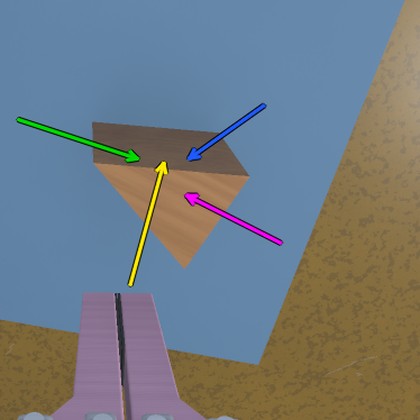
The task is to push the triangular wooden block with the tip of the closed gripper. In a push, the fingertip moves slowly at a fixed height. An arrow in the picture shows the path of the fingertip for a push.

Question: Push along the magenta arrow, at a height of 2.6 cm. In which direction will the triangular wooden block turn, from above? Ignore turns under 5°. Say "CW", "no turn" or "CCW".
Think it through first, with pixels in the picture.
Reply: The push goes from (280, 242) to (187, 195).
In the picture, it goes mostly left.
The center of mass is at (167, 177). Projected to the push's height, it's at (169, 186).
The push's line passes through the center of mass.
Pushing left, through the center of mass, slides it with almost no turn.
Answer: no turn
